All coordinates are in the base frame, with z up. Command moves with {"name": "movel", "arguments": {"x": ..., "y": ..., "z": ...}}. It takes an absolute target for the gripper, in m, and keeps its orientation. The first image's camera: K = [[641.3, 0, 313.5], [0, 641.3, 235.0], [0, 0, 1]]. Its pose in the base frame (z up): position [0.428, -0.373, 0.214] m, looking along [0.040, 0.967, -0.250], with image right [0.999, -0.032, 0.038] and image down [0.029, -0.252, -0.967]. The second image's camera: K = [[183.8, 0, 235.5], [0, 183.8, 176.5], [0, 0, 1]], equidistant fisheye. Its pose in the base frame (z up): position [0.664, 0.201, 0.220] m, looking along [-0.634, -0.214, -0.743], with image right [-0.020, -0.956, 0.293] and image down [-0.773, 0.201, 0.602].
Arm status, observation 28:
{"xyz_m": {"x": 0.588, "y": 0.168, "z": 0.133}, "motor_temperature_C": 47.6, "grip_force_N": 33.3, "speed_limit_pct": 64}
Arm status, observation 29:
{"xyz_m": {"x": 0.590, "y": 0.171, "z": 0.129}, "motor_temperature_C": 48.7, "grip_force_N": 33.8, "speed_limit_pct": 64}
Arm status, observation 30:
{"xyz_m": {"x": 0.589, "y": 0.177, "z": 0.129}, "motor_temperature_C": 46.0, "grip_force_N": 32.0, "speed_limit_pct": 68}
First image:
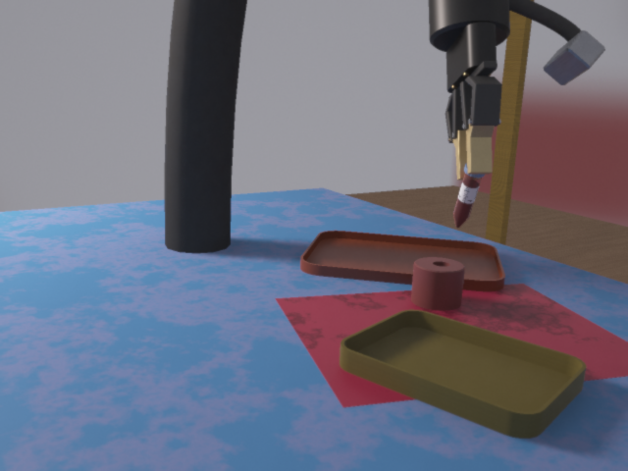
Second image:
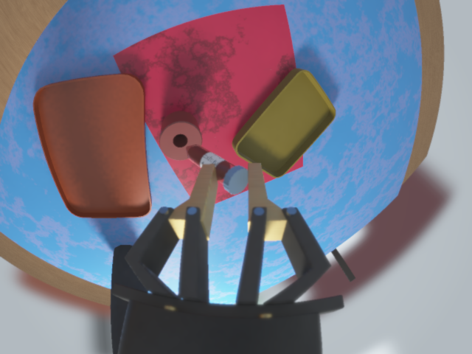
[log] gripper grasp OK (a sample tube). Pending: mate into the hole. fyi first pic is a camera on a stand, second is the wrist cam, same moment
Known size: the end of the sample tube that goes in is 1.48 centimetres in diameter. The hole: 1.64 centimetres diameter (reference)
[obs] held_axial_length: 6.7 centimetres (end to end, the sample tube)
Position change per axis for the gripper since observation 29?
{"x": -0.001, "y": 0.006, "z": 0.000}
